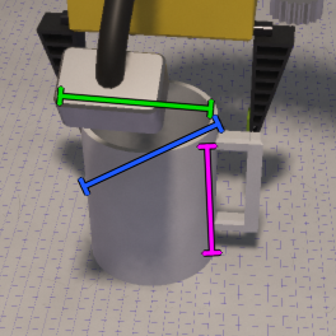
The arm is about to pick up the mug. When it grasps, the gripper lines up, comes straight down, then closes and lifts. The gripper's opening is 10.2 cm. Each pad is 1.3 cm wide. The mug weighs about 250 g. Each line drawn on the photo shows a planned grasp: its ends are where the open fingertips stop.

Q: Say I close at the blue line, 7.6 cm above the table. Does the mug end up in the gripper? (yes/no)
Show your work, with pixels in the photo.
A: Open fingertips: (84, 186) and (218, 123)
Way in: clear.
The fingers overlap it by 2.5 cm from their tips.
Width at the pads: 8.0 cm
Once gripped, the pads press on it head-on.
Weight: about 250 g
Center of mass: (161, 191), 0.4 cm horizontally from the middle of where it's gripped
The pads can hold that.
Answer: yes
